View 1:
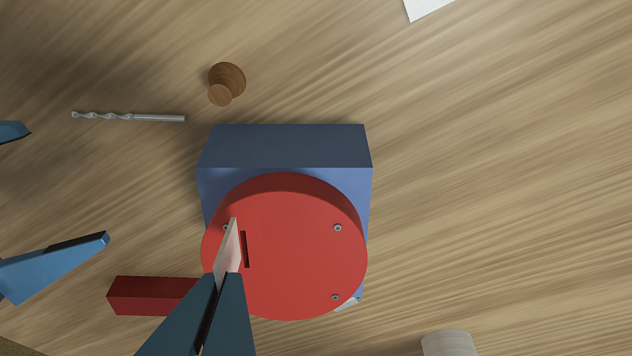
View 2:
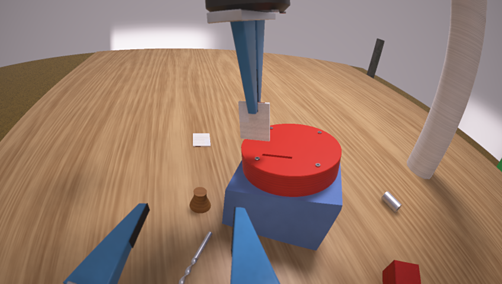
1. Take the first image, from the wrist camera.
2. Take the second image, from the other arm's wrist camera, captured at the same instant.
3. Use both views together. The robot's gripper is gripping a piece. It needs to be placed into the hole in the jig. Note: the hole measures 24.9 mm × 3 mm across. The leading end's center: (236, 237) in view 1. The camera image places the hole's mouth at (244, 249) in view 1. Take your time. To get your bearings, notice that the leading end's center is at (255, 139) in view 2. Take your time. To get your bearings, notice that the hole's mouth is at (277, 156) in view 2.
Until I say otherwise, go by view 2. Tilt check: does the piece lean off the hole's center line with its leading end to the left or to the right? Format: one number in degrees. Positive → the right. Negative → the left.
-1
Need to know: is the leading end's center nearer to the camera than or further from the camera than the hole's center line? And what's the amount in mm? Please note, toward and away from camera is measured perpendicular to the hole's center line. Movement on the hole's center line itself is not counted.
Further, 5 mm
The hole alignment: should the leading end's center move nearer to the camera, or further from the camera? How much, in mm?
Nearer, 5 mm
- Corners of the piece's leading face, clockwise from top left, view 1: (231, 216), (236, 216), (241, 257), (237, 257)
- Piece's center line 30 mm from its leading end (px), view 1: (220, 286)
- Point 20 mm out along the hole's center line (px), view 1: (236, 277)
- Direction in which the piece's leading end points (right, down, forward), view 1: [0.00, -0.47, 0.88]
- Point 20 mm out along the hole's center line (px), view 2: (277, 134)
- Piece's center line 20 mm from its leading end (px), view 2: (254, 116)
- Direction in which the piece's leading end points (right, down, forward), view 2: [0.04, 0.86, 0.50]
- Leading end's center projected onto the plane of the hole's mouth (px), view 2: (255, 153)
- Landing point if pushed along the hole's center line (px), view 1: (242, 221)
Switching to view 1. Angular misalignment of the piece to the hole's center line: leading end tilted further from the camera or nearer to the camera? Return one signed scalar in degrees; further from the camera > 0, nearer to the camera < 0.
0
